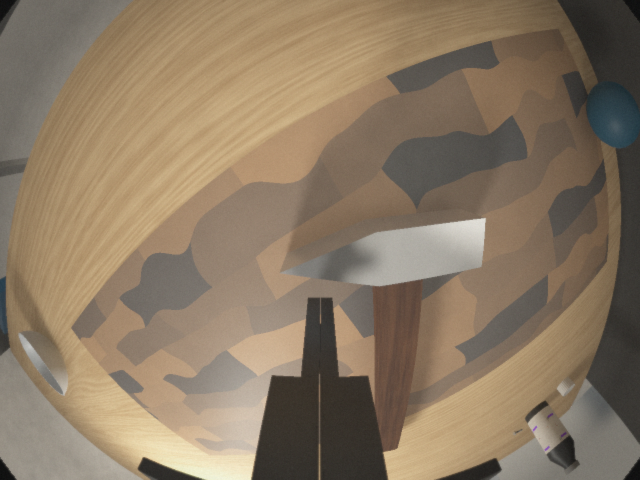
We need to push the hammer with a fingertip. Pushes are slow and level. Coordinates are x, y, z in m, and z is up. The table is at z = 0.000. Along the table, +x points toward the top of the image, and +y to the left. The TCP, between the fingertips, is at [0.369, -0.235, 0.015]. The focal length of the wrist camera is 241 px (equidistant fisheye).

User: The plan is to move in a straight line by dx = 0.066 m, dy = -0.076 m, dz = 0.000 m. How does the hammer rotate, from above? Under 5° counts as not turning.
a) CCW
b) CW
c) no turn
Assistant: b
